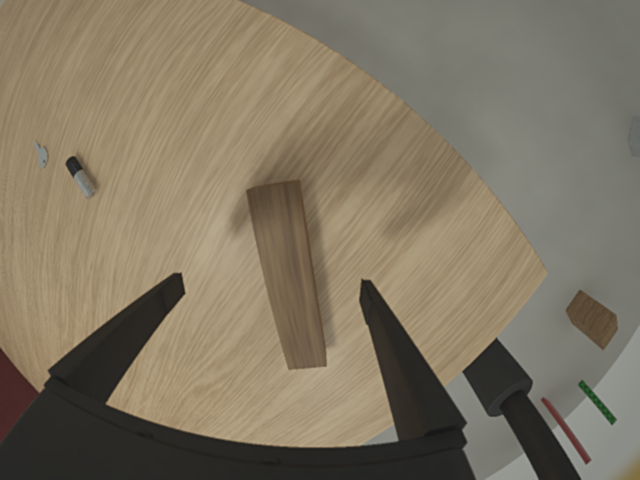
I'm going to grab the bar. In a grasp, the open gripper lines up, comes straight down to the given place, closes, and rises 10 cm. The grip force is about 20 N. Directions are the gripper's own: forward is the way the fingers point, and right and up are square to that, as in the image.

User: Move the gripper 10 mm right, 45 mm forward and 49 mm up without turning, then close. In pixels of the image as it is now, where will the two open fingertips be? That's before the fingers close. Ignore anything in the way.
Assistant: (216, 193) and (368, 195)

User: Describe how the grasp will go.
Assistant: It's held firmly, and lifts cleanly.
